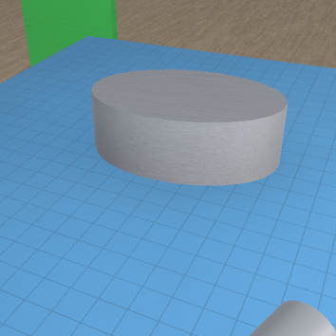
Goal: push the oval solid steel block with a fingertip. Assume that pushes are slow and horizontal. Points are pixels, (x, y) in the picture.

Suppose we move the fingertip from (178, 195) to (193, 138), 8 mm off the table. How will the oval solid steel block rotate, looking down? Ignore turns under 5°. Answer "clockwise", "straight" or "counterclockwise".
counterclockwise
